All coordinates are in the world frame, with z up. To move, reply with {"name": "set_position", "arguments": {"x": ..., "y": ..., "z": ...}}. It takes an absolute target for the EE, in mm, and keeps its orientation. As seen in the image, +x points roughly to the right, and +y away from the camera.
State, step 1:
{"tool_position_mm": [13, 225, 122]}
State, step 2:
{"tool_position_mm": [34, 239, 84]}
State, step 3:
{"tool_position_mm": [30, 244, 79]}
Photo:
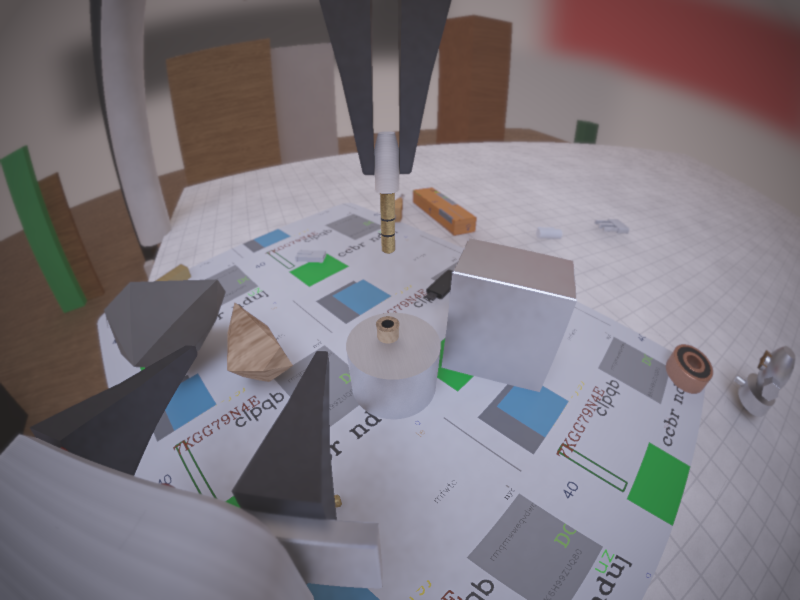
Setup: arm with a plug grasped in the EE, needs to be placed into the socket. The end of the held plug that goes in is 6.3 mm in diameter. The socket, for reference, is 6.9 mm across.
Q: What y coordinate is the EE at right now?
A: 244
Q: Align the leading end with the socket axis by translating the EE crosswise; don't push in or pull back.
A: {"name": "set_position", "arguments": {"x": 29, "y": 244, "z": 79}}
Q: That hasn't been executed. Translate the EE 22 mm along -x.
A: {"name": "set_position", "arguments": {"x": 8, "y": 244, "z": 79}}
